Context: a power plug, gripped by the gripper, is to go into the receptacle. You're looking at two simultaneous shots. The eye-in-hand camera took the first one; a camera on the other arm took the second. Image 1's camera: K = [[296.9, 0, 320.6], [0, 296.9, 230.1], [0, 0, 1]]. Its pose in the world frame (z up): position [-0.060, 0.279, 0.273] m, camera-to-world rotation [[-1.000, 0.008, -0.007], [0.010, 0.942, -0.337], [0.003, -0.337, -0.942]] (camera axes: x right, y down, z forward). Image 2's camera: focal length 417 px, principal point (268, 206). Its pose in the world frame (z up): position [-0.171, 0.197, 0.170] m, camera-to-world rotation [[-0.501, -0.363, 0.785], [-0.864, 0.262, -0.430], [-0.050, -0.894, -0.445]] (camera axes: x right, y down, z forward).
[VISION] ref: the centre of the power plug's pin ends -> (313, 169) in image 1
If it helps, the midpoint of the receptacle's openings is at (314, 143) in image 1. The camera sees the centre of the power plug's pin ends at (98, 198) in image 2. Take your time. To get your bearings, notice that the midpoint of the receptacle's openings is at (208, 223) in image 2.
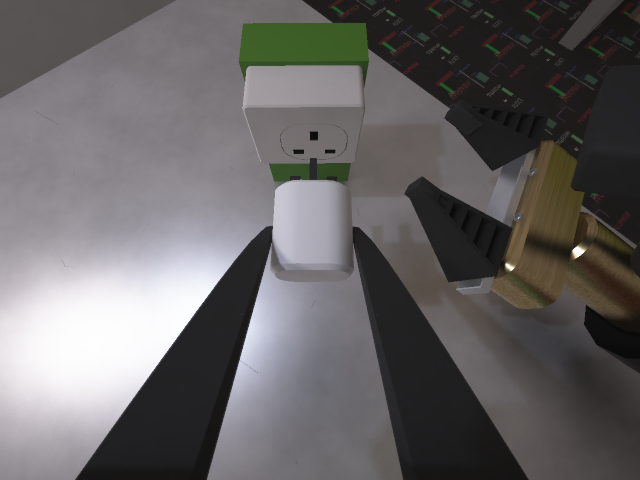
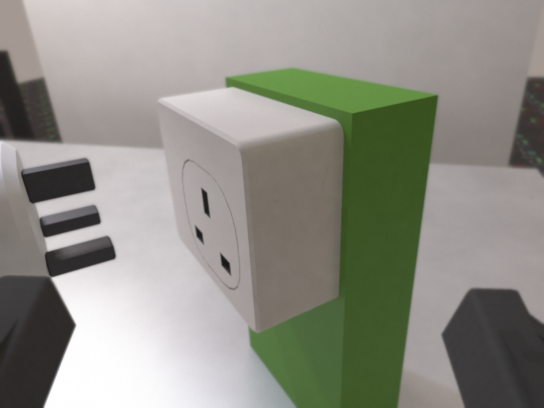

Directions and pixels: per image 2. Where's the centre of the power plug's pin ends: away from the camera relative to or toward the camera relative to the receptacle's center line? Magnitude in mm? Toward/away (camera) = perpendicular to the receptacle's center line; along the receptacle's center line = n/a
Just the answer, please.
Toward, 7.7 mm
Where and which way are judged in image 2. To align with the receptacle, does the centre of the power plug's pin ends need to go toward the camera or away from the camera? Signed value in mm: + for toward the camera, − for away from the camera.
-7.7
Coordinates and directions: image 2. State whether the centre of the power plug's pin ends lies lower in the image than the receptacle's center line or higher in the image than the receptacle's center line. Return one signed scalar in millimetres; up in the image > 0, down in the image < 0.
15.7
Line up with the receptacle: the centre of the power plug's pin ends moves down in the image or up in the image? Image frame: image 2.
Down
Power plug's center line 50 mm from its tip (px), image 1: (312, 252)
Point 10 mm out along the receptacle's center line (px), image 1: (314, 156)
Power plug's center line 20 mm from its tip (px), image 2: (15, 217)
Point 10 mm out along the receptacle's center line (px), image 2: (178, 232)
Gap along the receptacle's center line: 30.4 mm
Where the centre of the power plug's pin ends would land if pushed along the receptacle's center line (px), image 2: (201, 173)
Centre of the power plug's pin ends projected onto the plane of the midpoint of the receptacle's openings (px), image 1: (313, 125)
